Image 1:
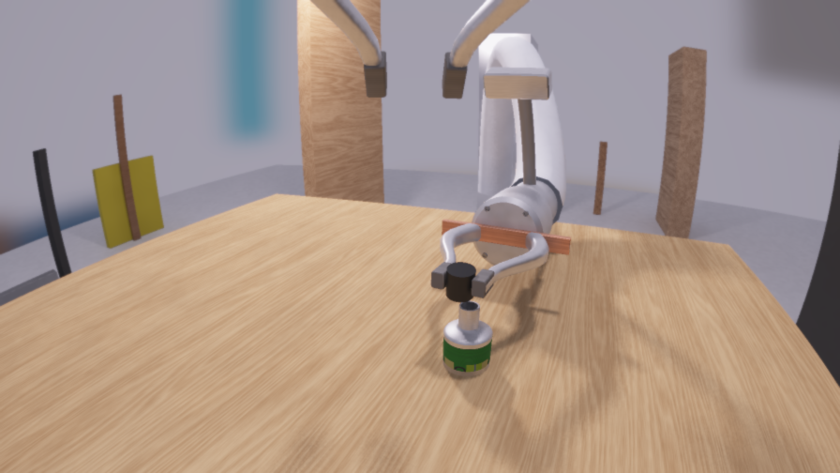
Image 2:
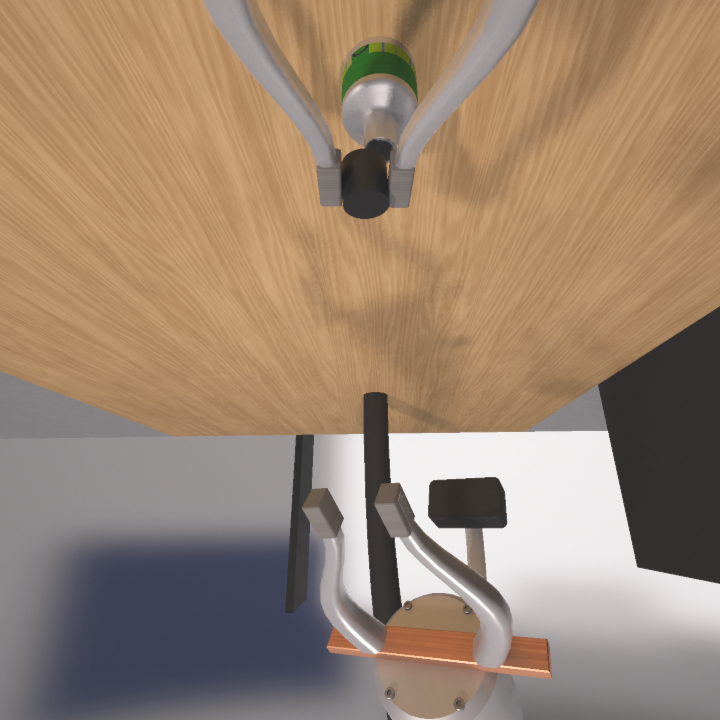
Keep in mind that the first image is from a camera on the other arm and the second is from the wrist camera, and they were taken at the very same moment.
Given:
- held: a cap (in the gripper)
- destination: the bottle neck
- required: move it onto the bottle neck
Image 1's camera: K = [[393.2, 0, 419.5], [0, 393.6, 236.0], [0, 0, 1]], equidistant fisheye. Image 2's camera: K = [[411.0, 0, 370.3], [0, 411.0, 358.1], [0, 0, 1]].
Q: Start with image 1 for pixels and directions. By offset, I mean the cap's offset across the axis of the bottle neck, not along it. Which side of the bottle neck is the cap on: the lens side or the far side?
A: the far side
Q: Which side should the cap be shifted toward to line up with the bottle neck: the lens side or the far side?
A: the lens side
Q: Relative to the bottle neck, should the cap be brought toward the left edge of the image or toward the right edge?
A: It should be brought toward the right edge.
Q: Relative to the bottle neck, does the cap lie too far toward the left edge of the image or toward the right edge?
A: It lies too far toward the left edge.
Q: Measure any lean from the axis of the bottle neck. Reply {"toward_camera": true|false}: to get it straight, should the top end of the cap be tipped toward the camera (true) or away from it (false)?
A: {"toward_camera": false}
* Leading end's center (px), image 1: x=459, y=294
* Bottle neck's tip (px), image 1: x=469, y=305
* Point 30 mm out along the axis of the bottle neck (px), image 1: x=471, y=262
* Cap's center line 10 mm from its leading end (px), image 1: x=460, y=281
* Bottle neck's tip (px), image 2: x=380, y=151
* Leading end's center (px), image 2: x=363, y=164
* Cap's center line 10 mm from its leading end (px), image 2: x=365, y=186
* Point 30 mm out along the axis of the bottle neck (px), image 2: x=381, y=210
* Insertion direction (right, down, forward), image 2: [0.00, -0.93, 0.36]
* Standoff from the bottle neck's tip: 6.8 mm
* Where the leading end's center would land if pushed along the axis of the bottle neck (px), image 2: x=363, y=152
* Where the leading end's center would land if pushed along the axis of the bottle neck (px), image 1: x=459, y=303
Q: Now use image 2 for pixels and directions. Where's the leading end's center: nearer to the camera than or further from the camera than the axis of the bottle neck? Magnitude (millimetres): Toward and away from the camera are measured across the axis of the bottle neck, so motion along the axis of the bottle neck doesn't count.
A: 0.1 mm further
